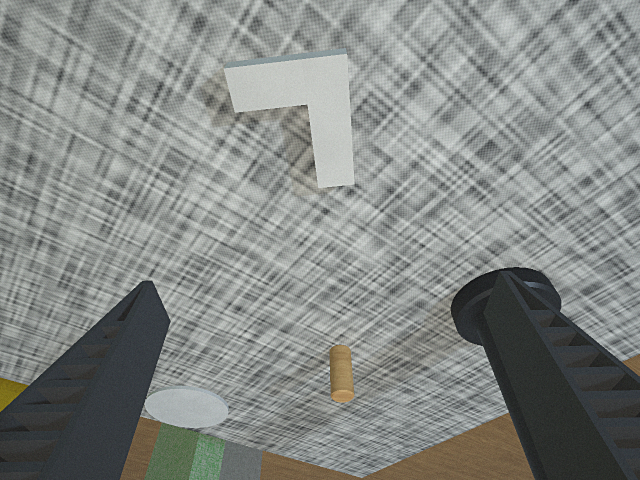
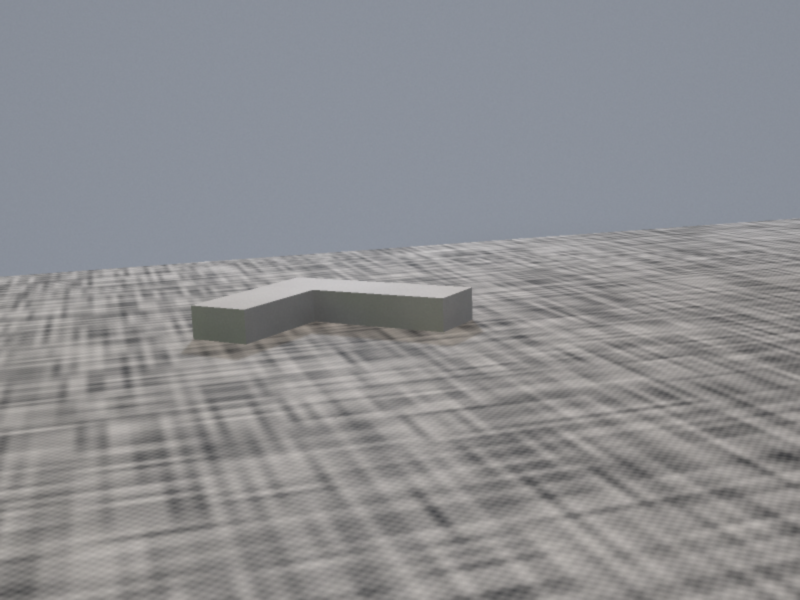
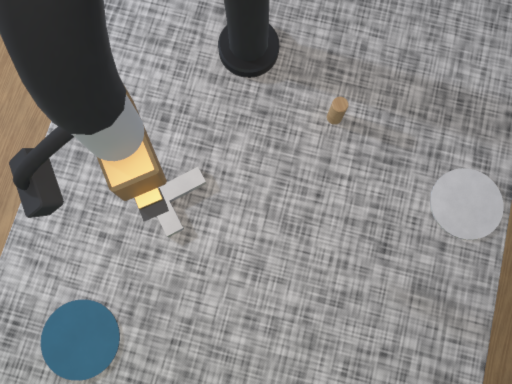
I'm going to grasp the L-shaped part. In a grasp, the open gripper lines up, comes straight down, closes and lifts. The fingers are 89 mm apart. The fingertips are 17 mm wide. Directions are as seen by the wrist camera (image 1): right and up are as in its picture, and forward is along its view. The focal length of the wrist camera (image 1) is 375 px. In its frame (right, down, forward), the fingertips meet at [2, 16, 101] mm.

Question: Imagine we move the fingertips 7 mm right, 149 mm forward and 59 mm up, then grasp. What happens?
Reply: It's held firmly, and lifts cleanly.

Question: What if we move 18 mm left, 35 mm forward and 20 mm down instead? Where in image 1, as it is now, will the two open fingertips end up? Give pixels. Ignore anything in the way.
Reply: [152, 341] and [396, 334]

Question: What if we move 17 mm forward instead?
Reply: [184, 292] and [466, 285]
